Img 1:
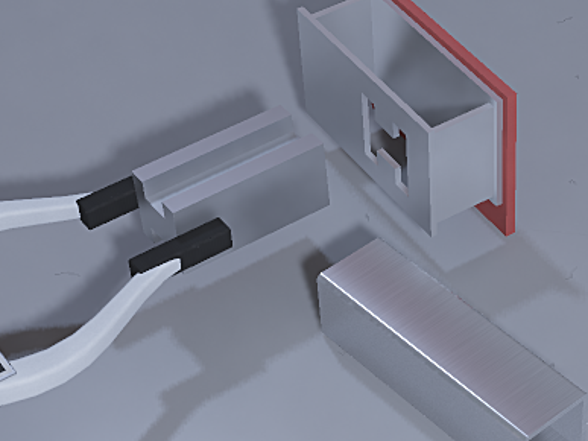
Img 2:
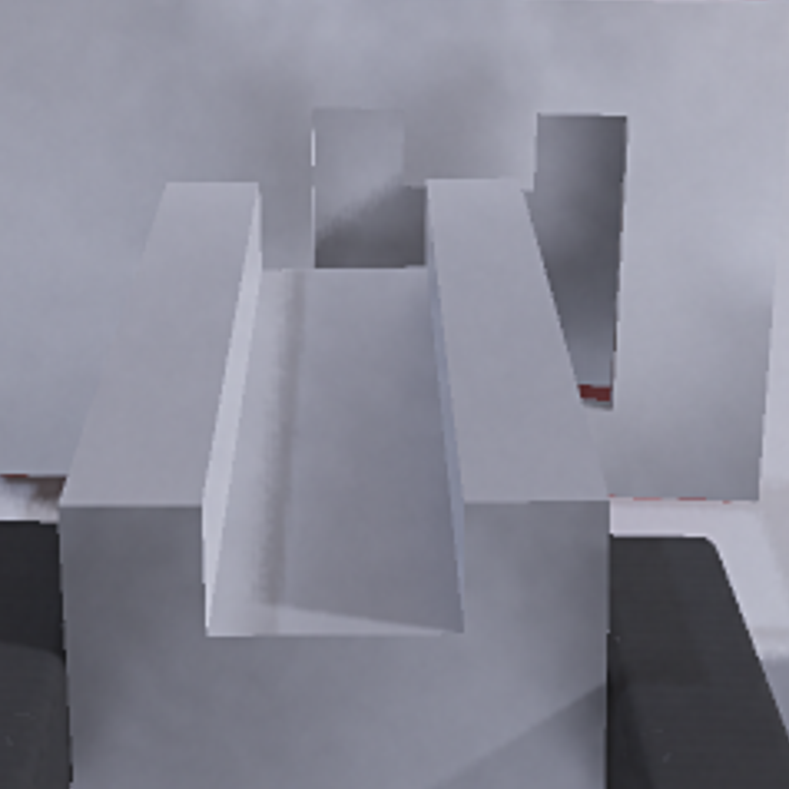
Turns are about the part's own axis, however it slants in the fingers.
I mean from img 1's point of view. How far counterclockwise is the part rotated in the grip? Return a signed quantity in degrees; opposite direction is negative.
2.1
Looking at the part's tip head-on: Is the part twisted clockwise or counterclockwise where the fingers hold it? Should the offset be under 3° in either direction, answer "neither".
neither
